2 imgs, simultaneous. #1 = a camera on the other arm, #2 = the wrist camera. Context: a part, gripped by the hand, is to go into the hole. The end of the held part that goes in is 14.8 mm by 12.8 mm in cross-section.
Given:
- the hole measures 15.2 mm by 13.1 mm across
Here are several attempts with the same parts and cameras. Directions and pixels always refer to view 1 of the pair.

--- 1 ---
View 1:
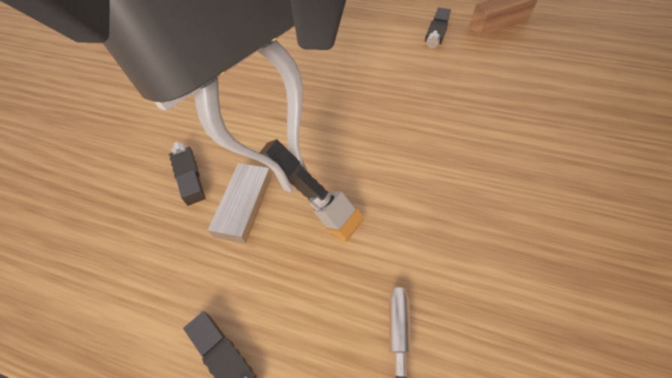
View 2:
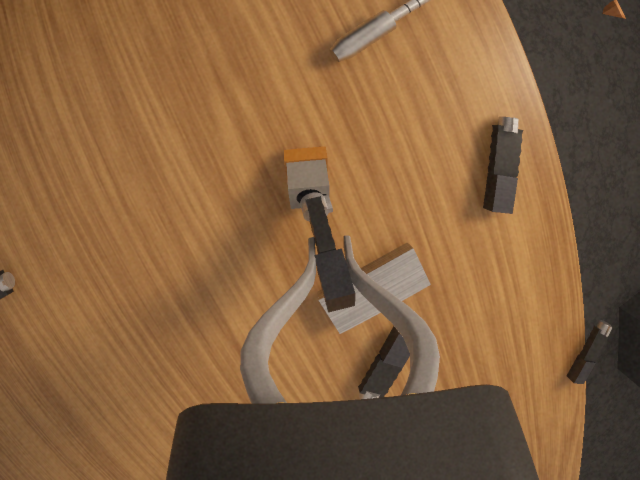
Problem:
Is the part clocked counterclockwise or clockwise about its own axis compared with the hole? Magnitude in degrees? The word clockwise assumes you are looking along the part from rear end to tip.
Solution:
counterclockwise, 3.3°
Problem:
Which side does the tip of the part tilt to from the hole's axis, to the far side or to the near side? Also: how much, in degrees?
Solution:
far side, 2.7°
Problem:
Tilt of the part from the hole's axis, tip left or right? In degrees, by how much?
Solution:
right, 7.0°
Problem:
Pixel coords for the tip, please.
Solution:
x=324, y=201
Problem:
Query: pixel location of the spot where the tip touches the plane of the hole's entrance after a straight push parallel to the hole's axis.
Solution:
x=325, y=202

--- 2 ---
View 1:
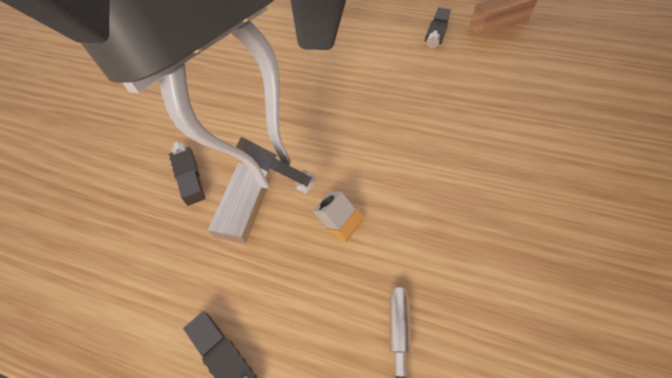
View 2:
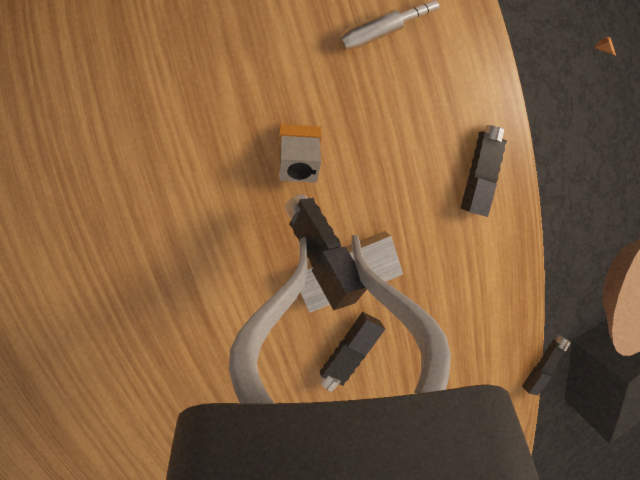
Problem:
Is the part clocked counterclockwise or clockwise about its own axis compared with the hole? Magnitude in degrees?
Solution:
clockwise, 14.2°
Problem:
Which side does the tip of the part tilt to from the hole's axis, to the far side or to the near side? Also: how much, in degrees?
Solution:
far side, 11.5°
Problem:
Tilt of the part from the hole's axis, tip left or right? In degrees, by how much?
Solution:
right, 21.1°
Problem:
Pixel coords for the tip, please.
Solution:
x=310, y=182
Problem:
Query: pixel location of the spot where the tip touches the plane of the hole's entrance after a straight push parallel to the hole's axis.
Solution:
x=324, y=199

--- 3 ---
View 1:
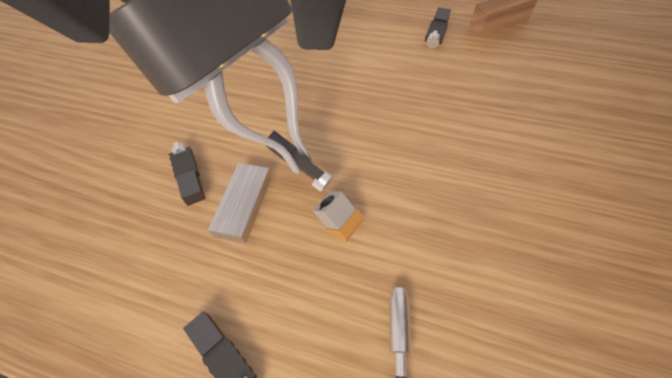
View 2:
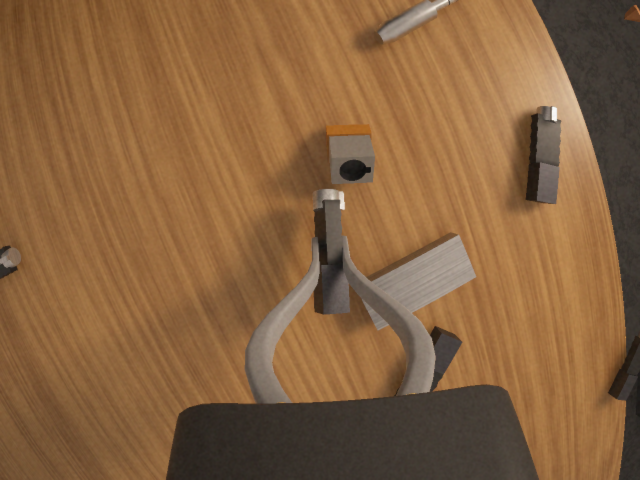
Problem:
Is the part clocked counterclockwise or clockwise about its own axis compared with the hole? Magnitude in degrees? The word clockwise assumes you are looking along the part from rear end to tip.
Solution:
clockwise, 17.0°
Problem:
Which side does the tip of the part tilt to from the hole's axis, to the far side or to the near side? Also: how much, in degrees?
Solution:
near side, 32.3°
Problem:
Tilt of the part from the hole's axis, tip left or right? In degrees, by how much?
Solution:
right, 13.5°
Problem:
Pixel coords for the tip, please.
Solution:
x=328, y=183
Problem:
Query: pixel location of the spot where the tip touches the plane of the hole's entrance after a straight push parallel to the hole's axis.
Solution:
x=332, y=188
